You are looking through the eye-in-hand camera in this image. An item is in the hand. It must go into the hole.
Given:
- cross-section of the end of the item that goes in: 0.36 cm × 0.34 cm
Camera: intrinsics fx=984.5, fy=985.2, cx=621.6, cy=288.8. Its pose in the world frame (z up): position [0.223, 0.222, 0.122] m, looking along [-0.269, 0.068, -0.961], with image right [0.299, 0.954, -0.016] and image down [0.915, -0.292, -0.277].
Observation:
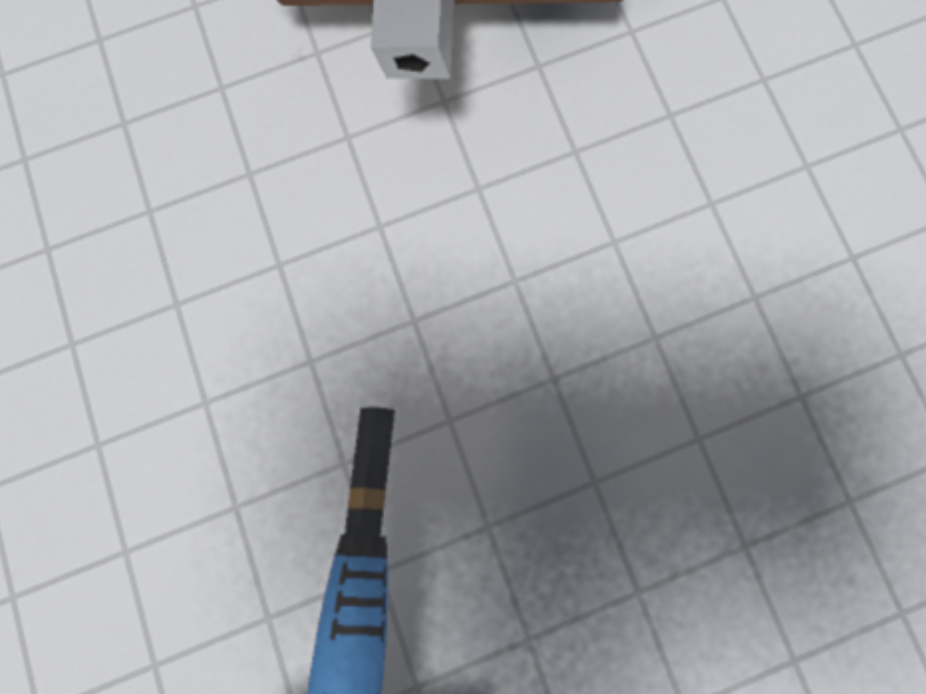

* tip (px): (378, 409)
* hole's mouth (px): (411, 63)
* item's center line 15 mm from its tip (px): (360, 561)
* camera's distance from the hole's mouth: 12.0 cm
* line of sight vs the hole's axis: 62°
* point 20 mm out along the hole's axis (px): (400, 225)
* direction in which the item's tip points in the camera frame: [0.04, -0.95, 0.30]
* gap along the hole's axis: 0.0410 m
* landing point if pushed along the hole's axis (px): (403, 50)
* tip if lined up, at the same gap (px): (388, 413)
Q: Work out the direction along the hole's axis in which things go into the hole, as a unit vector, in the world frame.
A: [-0.95, 0.30, 0.00]
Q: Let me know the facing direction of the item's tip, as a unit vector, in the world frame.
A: [-0.94, 0.34, -0.03]
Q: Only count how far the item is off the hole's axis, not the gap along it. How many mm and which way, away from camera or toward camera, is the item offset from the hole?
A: 2.7 mm toward the camera.
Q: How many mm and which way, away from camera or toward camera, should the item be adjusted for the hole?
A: 2.7 mm away from the camera.
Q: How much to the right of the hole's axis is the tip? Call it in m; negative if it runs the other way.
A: -0.0010
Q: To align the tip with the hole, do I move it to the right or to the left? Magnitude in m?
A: 0.0010 m right
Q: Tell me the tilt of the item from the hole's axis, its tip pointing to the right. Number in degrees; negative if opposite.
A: +3
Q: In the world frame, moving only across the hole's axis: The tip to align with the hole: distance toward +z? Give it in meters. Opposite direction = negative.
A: -0.0029
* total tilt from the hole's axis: 3°
